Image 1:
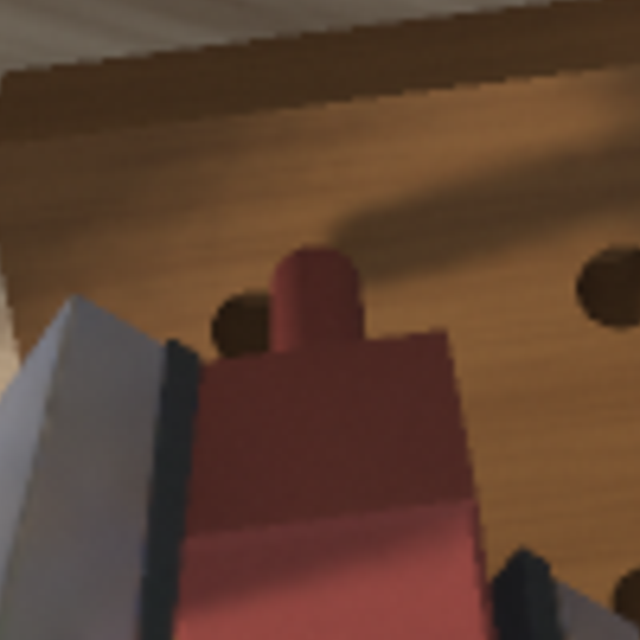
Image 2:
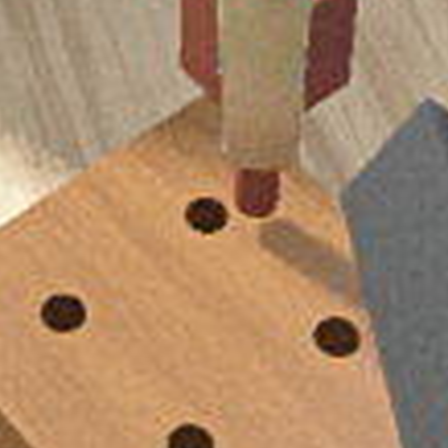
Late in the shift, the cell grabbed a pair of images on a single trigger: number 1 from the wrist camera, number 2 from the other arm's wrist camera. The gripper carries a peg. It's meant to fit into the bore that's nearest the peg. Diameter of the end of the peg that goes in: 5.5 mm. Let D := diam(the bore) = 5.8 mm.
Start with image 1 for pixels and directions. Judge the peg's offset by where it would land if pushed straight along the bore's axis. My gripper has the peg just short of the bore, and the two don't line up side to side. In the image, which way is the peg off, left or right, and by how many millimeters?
Right, 4 mm
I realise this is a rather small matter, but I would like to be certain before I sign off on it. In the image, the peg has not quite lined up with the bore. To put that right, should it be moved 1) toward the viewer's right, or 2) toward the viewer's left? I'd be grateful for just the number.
2
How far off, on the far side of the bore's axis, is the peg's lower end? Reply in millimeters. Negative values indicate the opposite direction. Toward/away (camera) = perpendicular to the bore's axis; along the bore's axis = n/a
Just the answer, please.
-5
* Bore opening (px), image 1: (256,332)
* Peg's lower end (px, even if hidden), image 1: (315,282)
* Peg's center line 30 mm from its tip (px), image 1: (331,532)
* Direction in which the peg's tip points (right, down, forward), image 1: [-0.03, -0.35, 0.94]
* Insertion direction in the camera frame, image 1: [0.00, -0.36, 0.93]
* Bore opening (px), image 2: (206,215)
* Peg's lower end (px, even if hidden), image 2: (255,203)
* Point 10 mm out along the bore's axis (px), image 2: (207,161)
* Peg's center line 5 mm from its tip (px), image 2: (257,177)
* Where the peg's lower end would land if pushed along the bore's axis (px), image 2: (255,219)
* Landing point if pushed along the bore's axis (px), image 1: (315,262)
